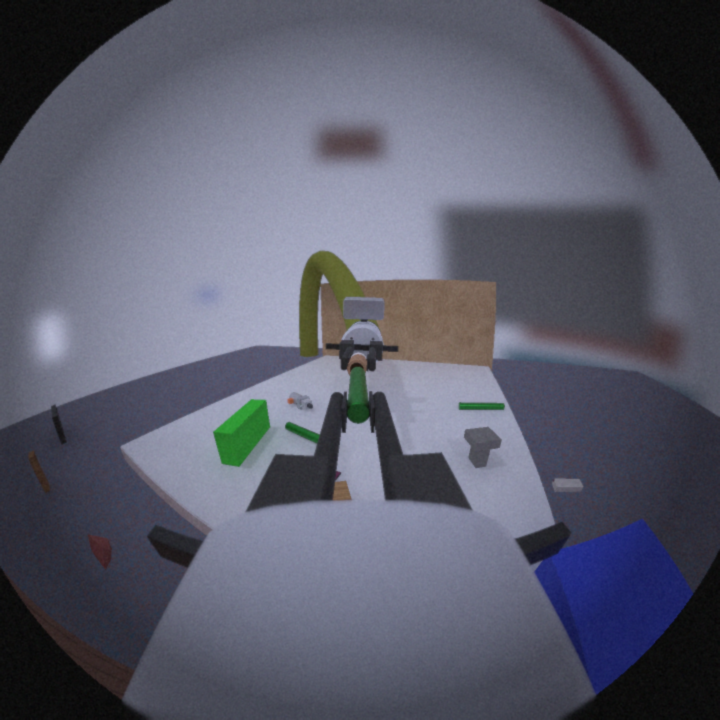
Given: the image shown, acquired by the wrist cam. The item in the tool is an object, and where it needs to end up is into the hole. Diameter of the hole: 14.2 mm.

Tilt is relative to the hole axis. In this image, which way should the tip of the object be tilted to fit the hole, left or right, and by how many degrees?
Right, 3 degrees
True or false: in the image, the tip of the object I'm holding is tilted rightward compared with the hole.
False
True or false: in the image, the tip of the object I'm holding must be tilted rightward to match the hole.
True
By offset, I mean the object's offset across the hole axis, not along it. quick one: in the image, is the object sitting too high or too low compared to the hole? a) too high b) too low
a
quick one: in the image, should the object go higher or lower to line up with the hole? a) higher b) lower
b
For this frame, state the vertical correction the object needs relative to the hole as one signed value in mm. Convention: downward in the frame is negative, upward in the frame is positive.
-2.5 mm
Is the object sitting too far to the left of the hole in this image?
No
